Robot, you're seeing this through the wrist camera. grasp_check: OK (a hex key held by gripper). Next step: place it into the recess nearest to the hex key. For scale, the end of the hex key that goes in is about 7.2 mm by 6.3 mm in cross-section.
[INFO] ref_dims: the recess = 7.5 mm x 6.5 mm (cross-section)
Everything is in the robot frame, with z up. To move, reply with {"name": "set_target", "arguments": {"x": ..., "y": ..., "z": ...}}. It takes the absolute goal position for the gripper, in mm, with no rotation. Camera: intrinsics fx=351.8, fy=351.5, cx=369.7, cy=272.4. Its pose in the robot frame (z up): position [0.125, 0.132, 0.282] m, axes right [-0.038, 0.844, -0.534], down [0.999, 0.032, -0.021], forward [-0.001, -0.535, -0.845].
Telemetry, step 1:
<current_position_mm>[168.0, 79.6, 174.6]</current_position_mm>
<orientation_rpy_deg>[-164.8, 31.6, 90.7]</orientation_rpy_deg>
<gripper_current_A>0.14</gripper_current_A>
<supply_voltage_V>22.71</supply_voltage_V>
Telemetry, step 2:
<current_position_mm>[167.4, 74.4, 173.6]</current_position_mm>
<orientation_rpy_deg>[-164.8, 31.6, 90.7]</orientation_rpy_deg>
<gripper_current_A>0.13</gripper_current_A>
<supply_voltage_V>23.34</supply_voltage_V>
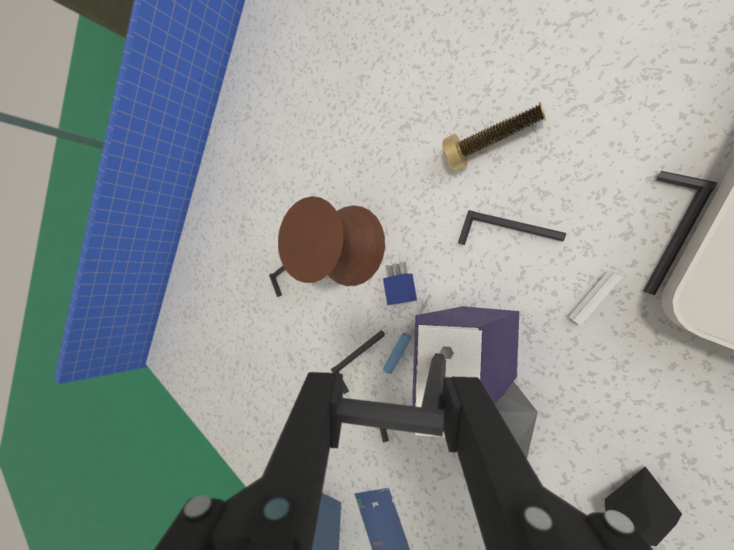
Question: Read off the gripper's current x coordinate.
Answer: 167.4
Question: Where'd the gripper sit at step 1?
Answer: [168.0, 79.6, 174.6]
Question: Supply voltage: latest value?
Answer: 23.34 V
